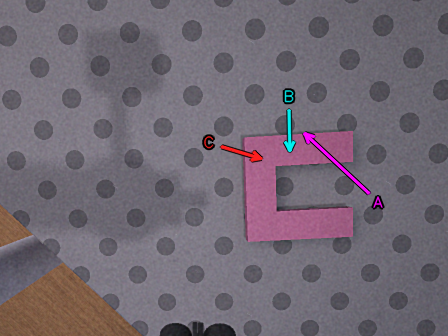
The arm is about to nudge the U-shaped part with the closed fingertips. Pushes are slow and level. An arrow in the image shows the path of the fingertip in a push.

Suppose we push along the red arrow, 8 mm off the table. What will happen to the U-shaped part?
It slides, and turns clockwise by about 15° (seen from above).
